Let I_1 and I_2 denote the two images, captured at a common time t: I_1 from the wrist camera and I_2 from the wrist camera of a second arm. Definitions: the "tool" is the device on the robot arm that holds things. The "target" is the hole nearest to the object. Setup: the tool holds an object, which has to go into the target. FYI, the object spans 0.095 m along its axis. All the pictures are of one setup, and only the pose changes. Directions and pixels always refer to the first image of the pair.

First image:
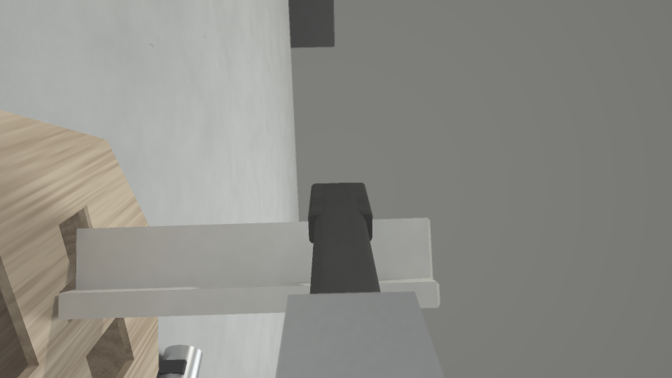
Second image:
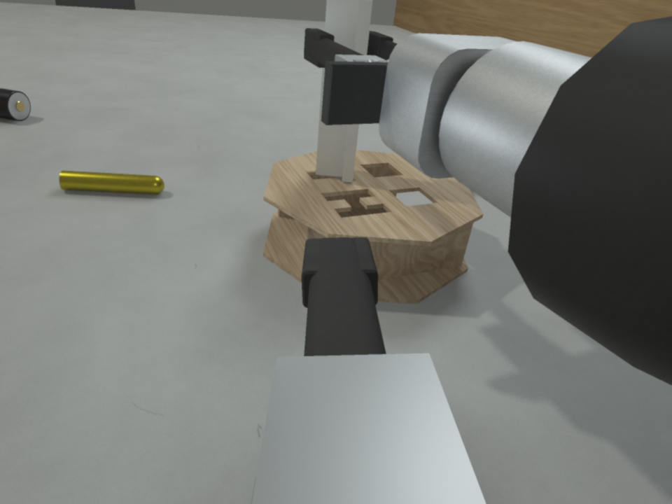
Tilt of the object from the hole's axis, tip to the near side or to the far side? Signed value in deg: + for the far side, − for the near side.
1
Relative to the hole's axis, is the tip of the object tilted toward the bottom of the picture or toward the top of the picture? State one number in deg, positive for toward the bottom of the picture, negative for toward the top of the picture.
0
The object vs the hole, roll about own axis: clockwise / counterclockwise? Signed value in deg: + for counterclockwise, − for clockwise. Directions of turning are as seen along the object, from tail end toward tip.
-25
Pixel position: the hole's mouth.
[84, 255]
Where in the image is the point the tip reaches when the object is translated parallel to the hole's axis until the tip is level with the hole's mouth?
[83, 268]
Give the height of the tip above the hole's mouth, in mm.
0

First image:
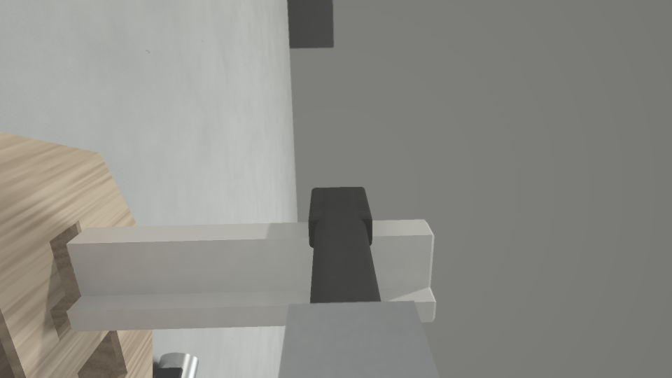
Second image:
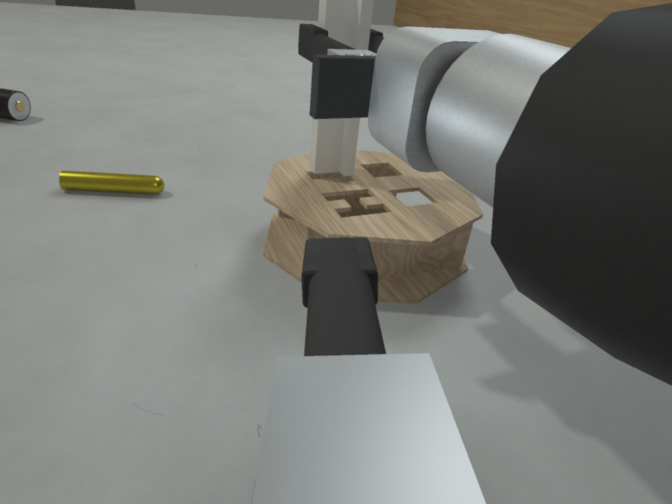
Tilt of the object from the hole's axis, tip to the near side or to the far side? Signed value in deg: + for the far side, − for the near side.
0
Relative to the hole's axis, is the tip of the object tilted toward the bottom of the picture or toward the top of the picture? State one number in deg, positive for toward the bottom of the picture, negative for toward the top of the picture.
0
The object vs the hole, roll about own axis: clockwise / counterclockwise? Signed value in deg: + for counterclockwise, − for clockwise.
0
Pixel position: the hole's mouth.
[76, 271]
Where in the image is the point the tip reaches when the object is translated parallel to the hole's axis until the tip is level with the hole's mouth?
[76, 271]
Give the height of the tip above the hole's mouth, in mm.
2

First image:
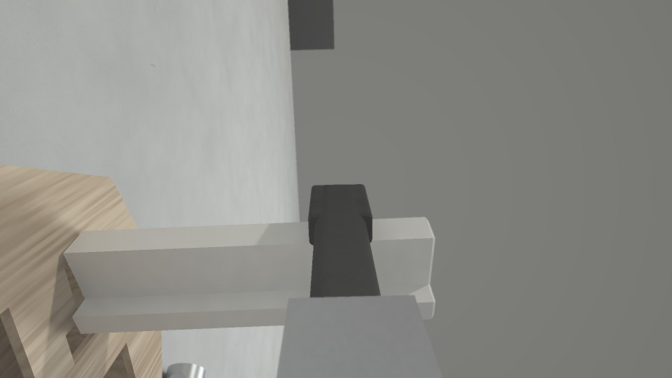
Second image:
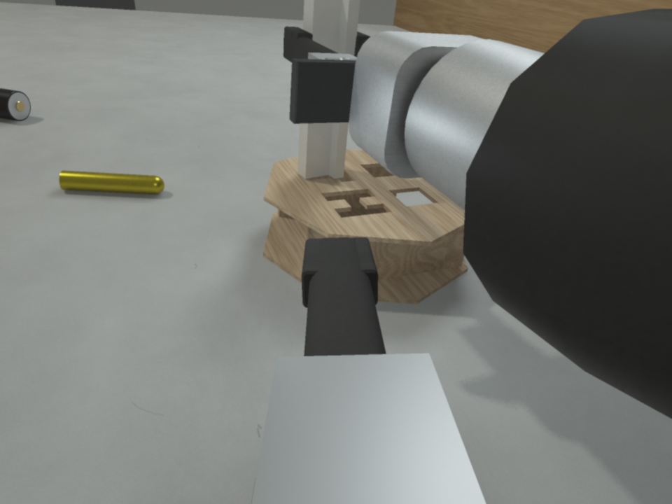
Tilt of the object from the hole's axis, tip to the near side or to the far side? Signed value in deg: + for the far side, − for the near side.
0
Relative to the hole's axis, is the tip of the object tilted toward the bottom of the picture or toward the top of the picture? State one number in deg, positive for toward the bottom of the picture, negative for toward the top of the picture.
1
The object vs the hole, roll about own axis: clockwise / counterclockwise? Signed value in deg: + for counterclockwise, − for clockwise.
10
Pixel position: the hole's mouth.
[90, 295]
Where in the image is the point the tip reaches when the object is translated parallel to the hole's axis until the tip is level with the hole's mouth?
[84, 273]
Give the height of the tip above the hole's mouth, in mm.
0

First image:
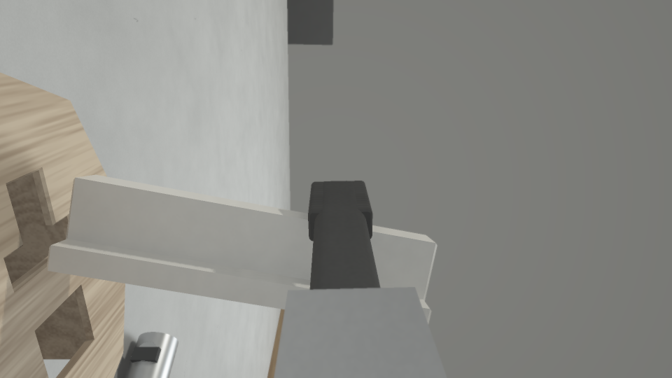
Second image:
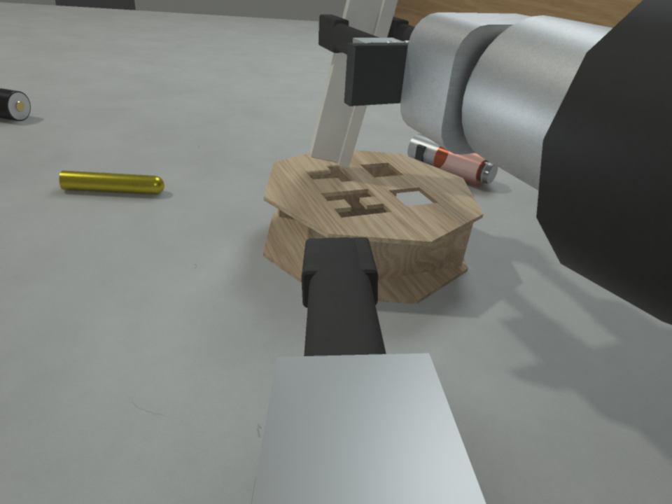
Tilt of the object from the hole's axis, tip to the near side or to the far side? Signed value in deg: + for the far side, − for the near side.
-4
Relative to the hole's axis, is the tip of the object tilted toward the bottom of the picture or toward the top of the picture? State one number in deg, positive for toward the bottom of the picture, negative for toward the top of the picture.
-10
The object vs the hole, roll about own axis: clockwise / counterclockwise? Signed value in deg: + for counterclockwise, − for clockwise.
-14
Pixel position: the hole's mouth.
[37, 221]
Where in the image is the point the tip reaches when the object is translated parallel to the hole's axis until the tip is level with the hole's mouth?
[45, 216]
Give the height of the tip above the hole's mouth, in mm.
8
